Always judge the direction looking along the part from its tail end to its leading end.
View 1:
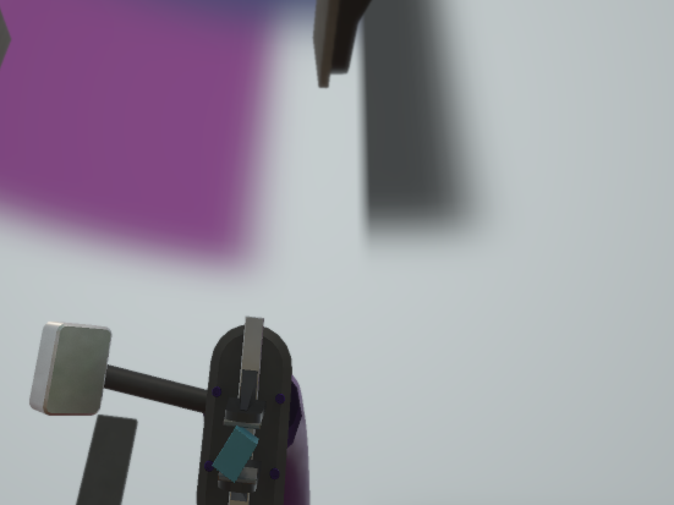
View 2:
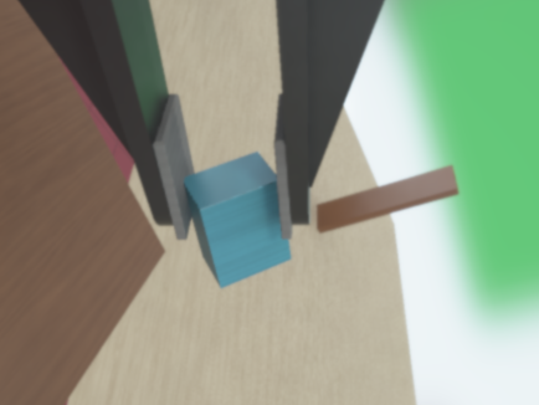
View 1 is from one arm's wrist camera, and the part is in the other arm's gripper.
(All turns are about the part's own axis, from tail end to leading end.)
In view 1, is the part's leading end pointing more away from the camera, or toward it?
toward
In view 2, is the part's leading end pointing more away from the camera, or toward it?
away
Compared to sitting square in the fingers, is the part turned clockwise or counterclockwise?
counterclockwise
